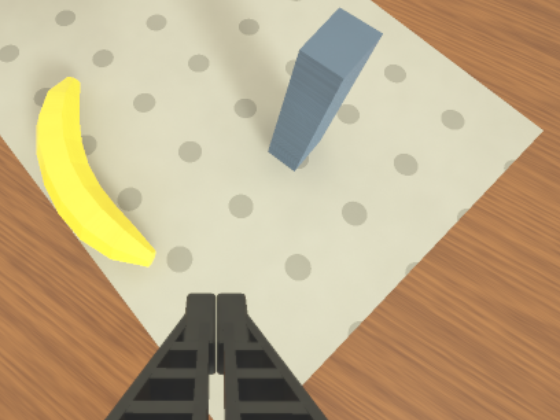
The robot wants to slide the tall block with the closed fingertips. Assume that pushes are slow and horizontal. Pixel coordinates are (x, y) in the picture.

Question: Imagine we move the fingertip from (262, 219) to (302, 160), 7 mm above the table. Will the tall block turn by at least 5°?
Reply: Yes.
